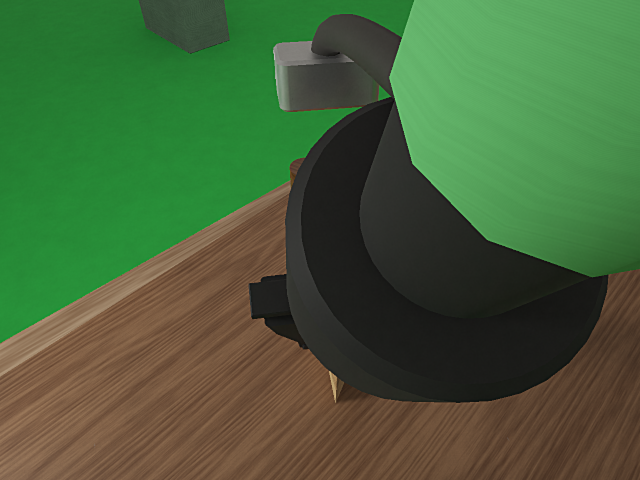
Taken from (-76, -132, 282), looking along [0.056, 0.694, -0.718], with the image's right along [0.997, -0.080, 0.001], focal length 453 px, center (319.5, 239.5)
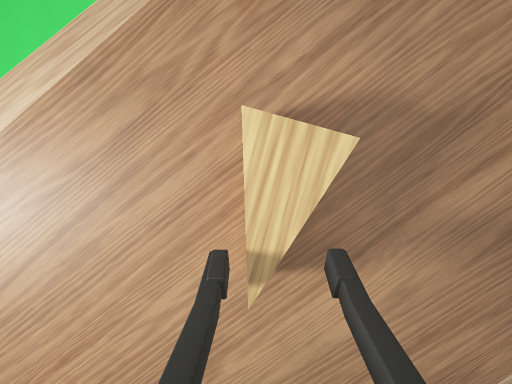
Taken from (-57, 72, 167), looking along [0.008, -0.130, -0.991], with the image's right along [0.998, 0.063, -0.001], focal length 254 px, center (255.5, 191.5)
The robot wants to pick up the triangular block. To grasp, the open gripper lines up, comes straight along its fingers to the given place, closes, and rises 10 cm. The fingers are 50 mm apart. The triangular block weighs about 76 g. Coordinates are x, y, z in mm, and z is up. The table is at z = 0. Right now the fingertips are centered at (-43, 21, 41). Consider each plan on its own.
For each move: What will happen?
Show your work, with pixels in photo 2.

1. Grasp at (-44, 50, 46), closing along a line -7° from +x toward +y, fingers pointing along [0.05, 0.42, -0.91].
Open fingertips: (228, 196) and (329, 214)
Their height above the table: 46 mm
Way in: clear.
The fingers overlap it by 1 mm from their tips.
They meet a corner or a slope.
That's too steep for friction to hold.
Answer: It slips out of the fingers as they lift.

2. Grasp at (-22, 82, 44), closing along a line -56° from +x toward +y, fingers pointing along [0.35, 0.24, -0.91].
Open fingertips: (305, 94) and (354, 186)
Their height above the table: 44 mm
Way in: clear.
The fingers overlap it by 2 mm from their tips.
They meet a corner or a slope.
That's too steep for friction to hold.
Answer: It slips out of the fingers as they lift.

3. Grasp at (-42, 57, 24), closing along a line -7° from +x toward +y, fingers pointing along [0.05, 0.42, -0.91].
Open fingertips: (236, 178) and (323, 194)
Their height above the table: 24 mm
Way in: clear.
The fingers overlap it by 24 mm from their tips.
Width at the pads: 41 mm
Once gripped, the pads press on it about 15° from head-on.
Weight: about 76 g
Center of mass: (278, 184)
The pads can hold that.
Answer: It's held firmly, and lifts cleanly.

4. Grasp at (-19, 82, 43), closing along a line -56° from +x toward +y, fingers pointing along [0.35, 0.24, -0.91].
Open fingertips: (311, 95) and (360, 187)
Their height above the table: 43 mm
Way in: clear.
The fingers overlap it by 3 mm from their tips.
They meet a corner or a slope.
That's too steep for friction to hold.
Answer: It slips out of the fingers as they lift.

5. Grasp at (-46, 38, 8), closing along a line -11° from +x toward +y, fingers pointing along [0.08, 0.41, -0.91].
Open fingertips: (231, 203) and (307, 223)
Their height above the table: 8 mm
Way in: clear.
The fingers overlap it by 42 mm from their tips.
Width at the pads: 29 mm
Once gripped, the pads press on it about 15° from head-on.
Weight: about 76 g
Center of mass: (278, 184)
The pads can hold that.
Answer: It's held firmly, and lifts cleanly.

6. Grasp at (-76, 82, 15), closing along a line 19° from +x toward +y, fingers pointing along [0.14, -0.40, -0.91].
Open fingertips: (183, 150) and (265, 127)
Their height above the table: 15 mm
Way in: a finger hits the triangular block at (266, 113).
Answer: A finger hits the triangular block on the way in.

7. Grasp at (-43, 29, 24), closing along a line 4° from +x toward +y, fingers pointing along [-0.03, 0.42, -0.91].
Open fingertips: (231, 234) and (317, 234)
Their height above the table: 24 mm
Way in: clear.
The fingers overlap it by 25 mm from their tips.
Width at the pads: 25 mm
Once gripped, the pads press on it about 15° from head-on.
Weight: about 76 g
Center of mass: (278, 184)
The pads can hold that.
Answer: It's held firmly, and lifts cleanly.

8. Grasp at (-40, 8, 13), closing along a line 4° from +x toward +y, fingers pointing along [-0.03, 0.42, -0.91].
Open fingertips: (236, 262) and (315, 261)
Their height above the table: 13 mm
Way in: clear.
The fingers overlap it by 33 mm from their tips.
Width at the pads: 10 mm
Once gripped, the pads press on it about 15° from head-on.
Weight: about 76 g
Center of mass: (278, 184)
The pads can hold that.
Answer: It's held firmly, and lifts cleanly.
